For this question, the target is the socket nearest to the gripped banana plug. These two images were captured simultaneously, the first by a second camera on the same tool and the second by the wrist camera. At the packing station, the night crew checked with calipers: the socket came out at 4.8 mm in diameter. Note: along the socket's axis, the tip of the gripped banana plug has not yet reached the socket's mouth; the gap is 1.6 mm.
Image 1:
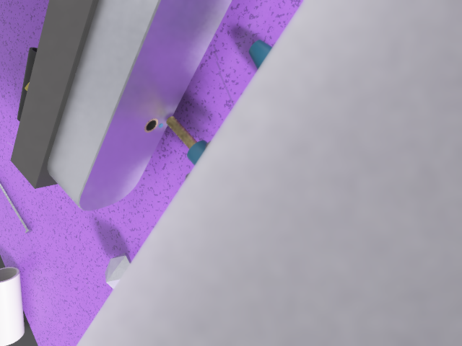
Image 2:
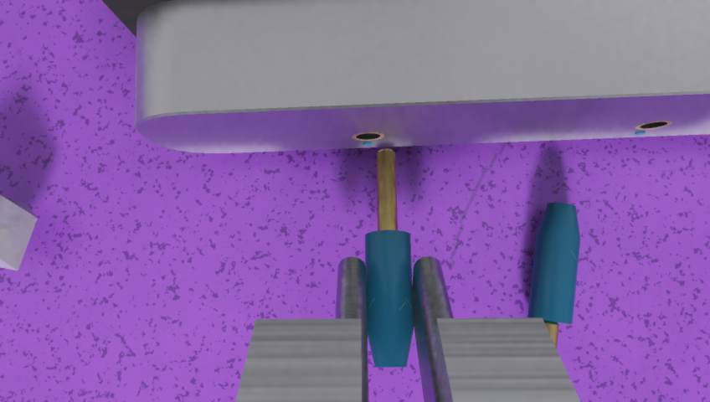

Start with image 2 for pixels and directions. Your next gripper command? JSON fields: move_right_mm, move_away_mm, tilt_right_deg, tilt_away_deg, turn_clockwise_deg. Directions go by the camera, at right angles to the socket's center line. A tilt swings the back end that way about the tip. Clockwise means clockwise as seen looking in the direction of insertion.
{"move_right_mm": -3.5, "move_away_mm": -6.8, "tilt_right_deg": 2, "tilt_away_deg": 9, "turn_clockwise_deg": 0}
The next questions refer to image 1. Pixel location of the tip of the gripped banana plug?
(169, 119)
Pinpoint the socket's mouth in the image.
(151, 125)
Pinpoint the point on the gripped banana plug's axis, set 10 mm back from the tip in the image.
(184, 136)
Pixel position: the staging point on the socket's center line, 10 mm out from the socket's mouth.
(169, 141)
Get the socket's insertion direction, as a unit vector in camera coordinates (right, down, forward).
[-0.73, -0.64, 0.24]
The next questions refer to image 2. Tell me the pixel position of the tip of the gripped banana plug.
(385, 151)
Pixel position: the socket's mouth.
(368, 136)
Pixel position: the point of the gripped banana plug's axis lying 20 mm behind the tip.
(387, 245)
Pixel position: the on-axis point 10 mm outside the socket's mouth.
(370, 186)
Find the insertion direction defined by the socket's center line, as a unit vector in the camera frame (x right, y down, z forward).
[-0.04, -0.99, 0.14]
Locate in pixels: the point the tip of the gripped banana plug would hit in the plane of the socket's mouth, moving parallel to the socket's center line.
(385, 143)
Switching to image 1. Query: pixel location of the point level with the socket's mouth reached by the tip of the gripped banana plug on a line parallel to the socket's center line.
(167, 117)
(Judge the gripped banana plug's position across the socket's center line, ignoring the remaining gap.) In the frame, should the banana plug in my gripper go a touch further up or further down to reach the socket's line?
down
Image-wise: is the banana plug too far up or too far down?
Too far up
